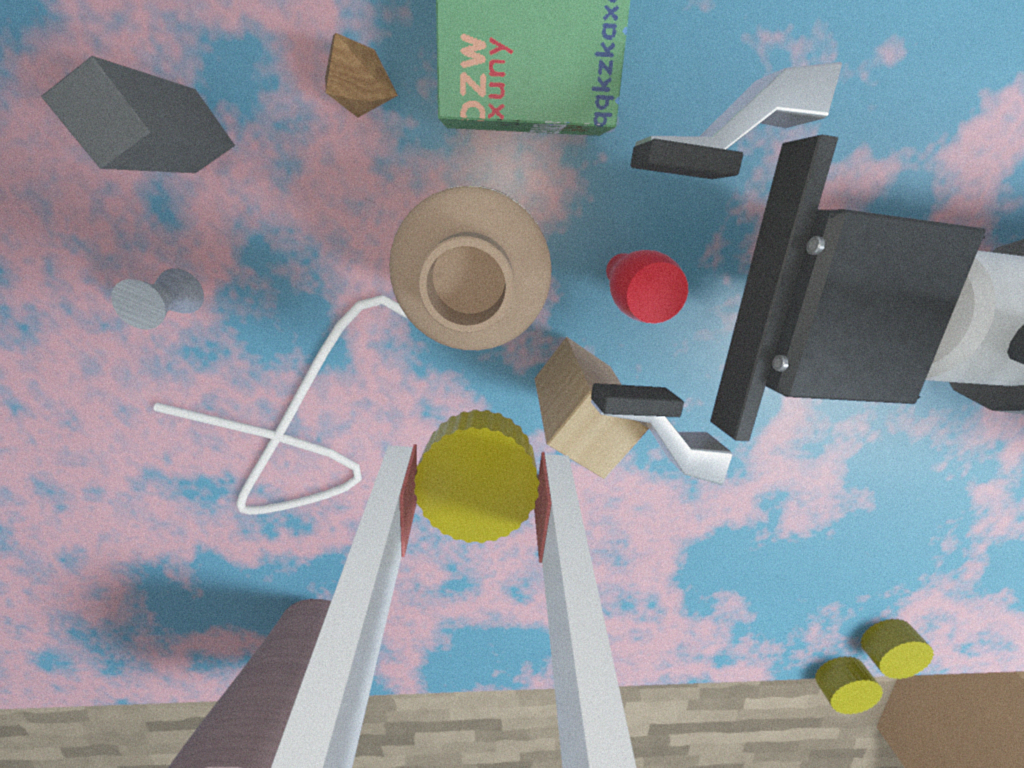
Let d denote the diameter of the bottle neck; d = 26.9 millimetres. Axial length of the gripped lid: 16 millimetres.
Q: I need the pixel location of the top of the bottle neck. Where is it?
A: [466, 287]
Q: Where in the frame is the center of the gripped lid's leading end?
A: [479, 462]
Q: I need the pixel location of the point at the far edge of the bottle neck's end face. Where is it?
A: [460, 331]
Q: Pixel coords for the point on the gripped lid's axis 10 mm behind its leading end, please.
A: [477, 476]
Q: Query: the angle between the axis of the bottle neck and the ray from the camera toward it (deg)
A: 12
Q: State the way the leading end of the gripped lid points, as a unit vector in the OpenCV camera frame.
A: [-0.02, -0.22, 0.97]
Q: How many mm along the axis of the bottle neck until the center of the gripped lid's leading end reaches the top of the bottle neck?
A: Unclear when looking along the axis: probably 7 to 21 mm. A side view would settle it.
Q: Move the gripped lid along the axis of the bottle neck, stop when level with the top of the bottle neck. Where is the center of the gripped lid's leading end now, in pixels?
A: [481, 440]
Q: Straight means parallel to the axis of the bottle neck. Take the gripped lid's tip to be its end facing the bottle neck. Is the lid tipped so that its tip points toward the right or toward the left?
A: Its tip points toward the right.
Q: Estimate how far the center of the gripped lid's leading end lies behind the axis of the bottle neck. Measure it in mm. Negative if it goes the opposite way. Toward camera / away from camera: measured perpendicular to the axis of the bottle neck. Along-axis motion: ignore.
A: 47.5
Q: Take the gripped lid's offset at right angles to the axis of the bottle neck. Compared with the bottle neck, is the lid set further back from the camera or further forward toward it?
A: Further back
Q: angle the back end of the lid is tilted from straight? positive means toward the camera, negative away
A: +10°
